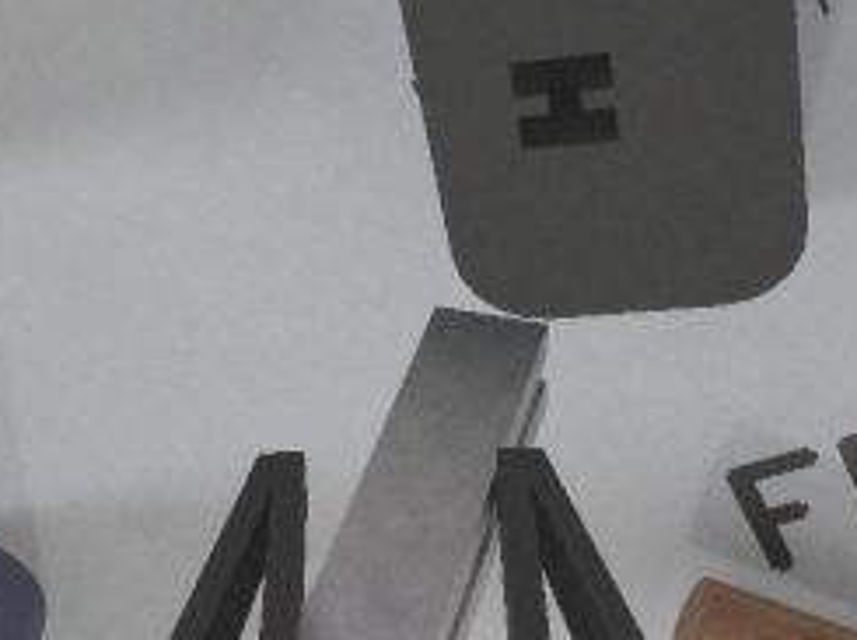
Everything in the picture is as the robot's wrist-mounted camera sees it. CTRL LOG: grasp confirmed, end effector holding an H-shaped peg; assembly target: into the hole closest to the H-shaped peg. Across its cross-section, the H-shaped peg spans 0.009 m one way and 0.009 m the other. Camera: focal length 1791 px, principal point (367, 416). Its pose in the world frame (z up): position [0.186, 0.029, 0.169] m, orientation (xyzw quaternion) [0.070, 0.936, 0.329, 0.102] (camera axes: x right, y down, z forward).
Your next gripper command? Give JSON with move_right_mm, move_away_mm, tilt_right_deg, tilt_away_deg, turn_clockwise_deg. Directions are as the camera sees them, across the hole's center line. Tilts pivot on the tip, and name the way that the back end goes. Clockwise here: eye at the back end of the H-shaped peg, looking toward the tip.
{"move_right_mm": 3.3, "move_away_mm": -0.5, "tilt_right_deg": 9, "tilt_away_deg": -6, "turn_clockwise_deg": -10}
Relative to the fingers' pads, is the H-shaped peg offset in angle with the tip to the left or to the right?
Right
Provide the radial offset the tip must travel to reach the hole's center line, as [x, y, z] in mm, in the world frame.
[-3.3, 0.4, 0.0]
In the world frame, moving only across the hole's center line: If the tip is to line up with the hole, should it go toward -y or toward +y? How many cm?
0.04 cm +y
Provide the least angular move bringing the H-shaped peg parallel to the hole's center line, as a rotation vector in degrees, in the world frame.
[3, -10, 0]
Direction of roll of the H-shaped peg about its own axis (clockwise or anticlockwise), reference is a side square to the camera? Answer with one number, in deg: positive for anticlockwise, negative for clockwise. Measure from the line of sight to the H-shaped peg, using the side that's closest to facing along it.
16
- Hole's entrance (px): (565, 103)
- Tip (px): (491, 357)
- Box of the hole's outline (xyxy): [508, 54, 620, 149]
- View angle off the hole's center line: 29°
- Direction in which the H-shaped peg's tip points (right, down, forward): [0.30, -0.67, 0.68]
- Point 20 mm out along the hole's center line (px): (551, 216)
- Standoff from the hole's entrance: 4.05 cm
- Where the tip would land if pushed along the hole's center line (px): (530, 103)
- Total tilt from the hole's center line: 10°
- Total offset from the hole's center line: 0.33 cm
